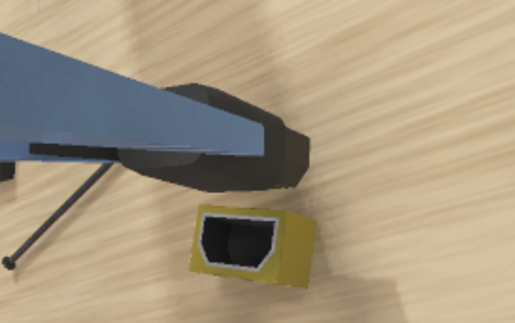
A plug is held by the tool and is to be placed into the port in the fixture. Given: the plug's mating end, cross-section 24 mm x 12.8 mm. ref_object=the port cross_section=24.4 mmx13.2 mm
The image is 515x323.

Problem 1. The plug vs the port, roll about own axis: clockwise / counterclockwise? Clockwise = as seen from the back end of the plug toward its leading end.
counterclockwise

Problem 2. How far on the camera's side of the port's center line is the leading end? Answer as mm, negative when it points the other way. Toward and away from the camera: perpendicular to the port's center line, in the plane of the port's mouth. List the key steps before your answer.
Leading end at (269, 165), port at (235, 241)
Gap along the axis ≈ 9.9 mm
Pushed straight in, it lands at (288, 173)
Its miss has a component of 29.1 px towards the camera
Scale that way ≈ 2.97 px/mm
Offset = 29.1 / 2.97 = 9.8 mm
Answer: 9.8

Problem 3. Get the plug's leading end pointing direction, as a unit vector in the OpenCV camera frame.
[0.61, 0.13, 0.78]

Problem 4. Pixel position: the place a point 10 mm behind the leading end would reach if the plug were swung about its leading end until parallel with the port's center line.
(248, 156)

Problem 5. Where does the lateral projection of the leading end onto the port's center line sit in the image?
(214, 236)

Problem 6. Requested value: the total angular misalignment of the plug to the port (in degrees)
2°
